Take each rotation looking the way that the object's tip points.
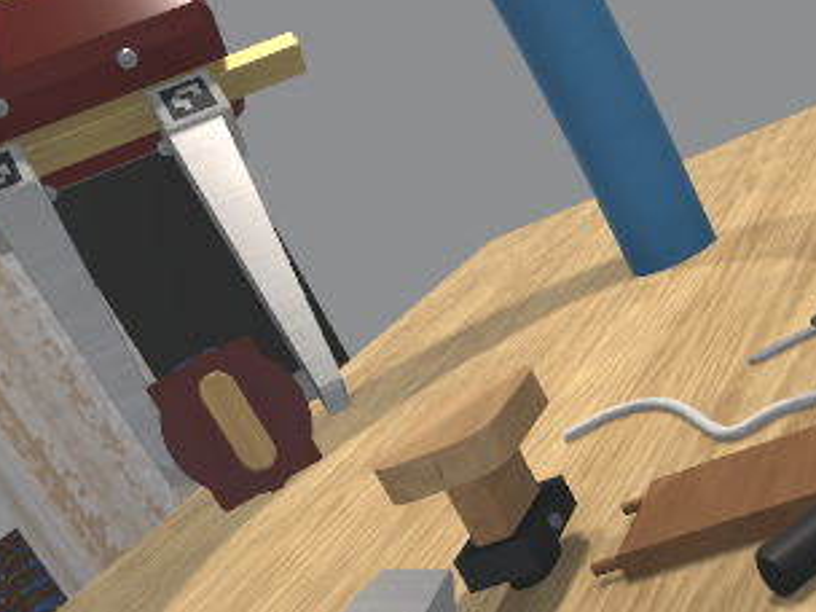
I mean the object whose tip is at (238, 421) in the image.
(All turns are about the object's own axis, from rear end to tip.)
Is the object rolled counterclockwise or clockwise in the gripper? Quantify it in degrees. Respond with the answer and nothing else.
clockwise, 4°
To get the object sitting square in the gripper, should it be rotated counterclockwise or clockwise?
counterclockwise
